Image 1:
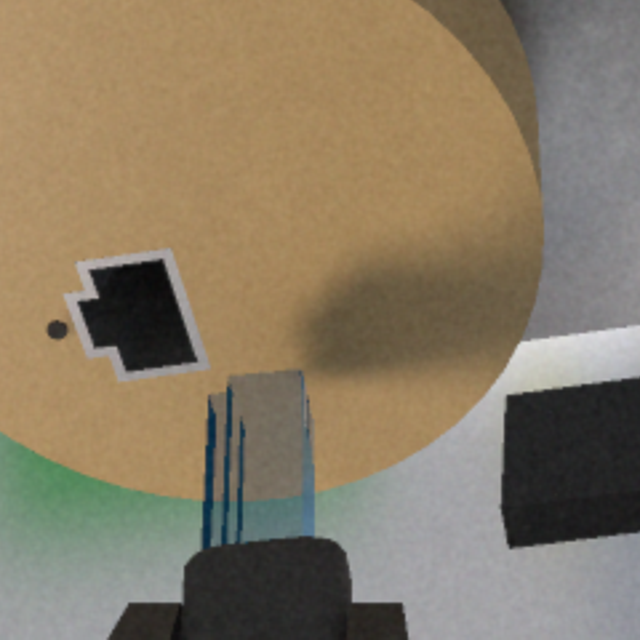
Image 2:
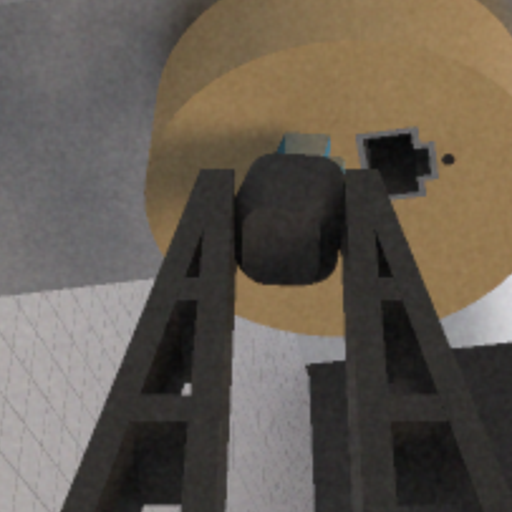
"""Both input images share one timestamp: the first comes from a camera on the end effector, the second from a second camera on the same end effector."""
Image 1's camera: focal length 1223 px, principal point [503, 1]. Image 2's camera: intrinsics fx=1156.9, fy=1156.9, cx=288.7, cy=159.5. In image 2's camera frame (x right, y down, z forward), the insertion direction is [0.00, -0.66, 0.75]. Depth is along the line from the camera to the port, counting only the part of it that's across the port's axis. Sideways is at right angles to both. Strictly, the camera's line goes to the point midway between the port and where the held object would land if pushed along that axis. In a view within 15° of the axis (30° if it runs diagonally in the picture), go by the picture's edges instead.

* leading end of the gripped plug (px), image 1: [272, 398]
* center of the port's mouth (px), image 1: [144, 316]
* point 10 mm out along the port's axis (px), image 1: [114, 387]
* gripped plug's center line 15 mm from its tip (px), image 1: [270, 565]
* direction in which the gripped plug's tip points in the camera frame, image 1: [-0.11, -0.74, 0.66]
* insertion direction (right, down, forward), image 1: [0.00, -0.39, 0.92]
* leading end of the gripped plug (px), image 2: [306, 171]
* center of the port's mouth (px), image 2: [391, 165]
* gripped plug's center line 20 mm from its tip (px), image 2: [291, 214]
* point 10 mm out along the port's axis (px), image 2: [396, 211]
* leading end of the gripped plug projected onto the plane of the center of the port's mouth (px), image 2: [306, 143]
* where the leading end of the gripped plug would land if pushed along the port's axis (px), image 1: [283, 354]

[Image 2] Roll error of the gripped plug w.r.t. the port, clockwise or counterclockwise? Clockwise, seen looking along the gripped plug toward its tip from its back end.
clockwise

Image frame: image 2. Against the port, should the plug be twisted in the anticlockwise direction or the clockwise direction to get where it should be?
anticlockwise

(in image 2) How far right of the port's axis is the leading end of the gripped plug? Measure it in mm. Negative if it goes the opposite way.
-12.7

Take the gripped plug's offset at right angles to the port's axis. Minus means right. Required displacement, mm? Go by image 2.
-12.7 mm

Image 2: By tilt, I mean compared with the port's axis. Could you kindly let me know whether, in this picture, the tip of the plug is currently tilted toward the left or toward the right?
The tip is tilted toward the right.

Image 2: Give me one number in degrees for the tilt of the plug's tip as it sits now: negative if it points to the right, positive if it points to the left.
-4°

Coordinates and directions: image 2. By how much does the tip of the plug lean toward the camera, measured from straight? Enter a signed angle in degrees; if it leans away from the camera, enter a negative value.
-26°

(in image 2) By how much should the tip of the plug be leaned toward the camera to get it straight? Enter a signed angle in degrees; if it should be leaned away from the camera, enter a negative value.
26°

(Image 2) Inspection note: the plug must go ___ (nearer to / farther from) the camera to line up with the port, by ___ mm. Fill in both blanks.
Farther from, 5.6 mm

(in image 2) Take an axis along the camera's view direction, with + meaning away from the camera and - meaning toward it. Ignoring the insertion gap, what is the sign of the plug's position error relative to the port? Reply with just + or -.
-
